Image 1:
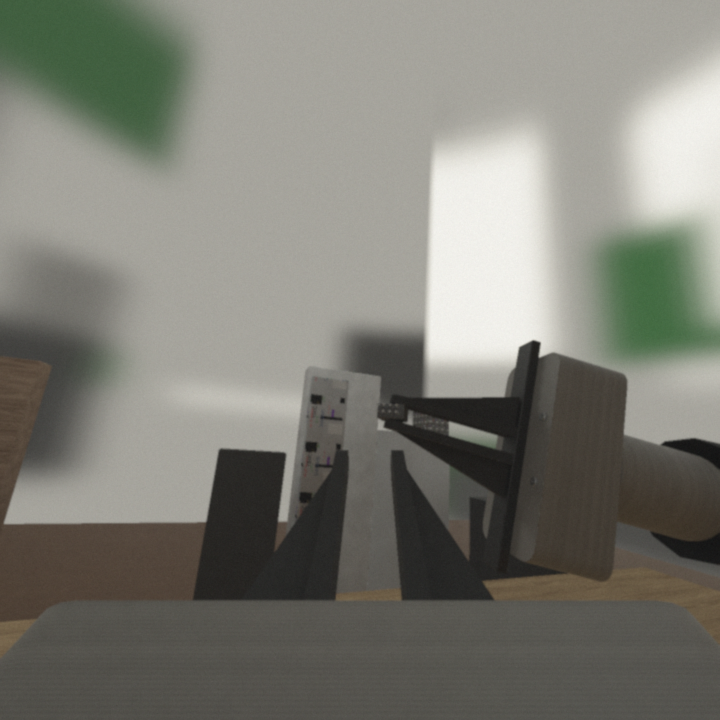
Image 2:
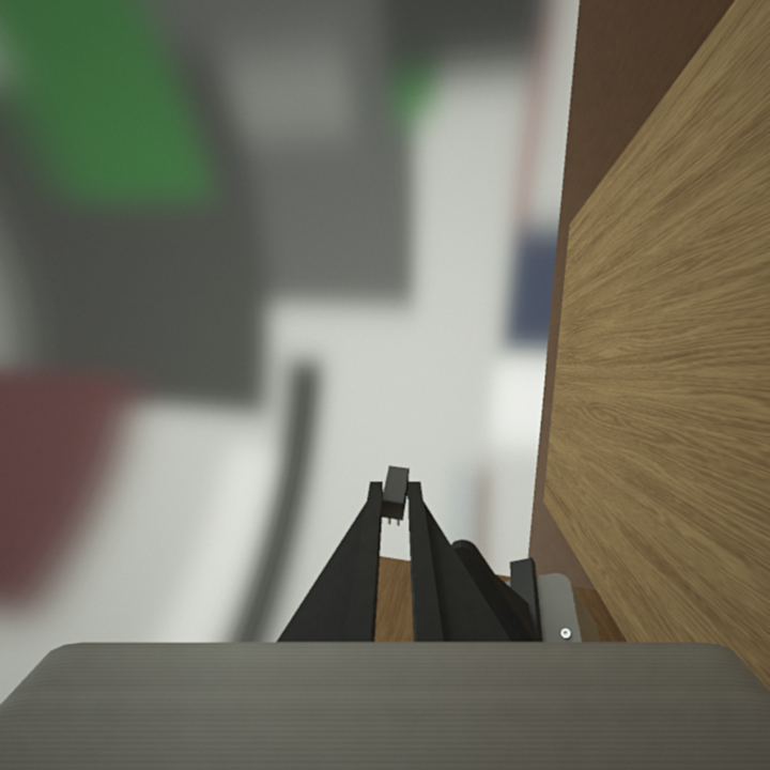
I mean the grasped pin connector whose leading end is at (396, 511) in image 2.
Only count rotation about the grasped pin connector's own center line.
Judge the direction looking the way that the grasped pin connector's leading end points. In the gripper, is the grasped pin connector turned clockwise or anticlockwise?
clockwise
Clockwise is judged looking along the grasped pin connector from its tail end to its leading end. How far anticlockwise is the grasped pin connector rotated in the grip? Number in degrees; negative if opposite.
-9
